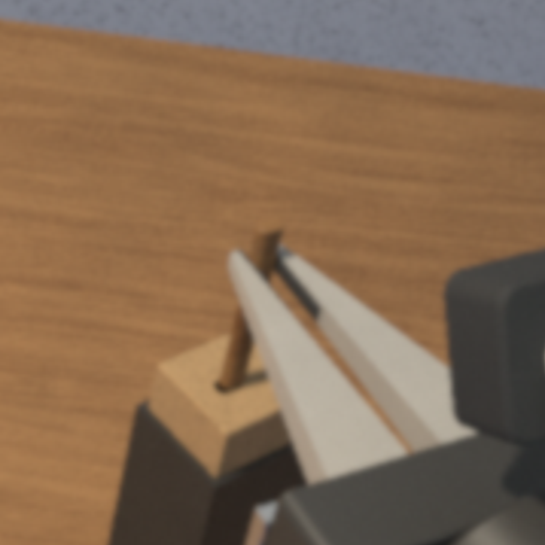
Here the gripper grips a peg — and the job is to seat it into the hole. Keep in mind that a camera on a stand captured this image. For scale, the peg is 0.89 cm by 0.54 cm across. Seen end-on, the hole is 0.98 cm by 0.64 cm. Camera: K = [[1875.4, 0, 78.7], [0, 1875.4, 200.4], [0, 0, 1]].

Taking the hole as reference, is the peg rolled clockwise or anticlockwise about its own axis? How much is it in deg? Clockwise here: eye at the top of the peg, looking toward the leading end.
Can't tell exactly from this view: somewhere between 27 degrees clockwise and 11 degrees anticlockwise. I'd look again from closer, or from another side.
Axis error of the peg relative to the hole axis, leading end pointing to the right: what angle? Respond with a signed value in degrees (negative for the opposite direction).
0
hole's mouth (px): (228, 384)
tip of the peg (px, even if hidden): (231, 381)
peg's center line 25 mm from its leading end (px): (245, 325)
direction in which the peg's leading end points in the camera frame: [-0.13, 0.77, 0.63]
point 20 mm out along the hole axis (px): (239, 340)
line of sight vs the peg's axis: 47 degrees
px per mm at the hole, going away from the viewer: 2.1
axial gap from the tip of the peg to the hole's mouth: 1.2 mm
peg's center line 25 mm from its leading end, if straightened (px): (245, 325)
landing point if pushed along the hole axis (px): (231, 384)
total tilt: 0 degrees
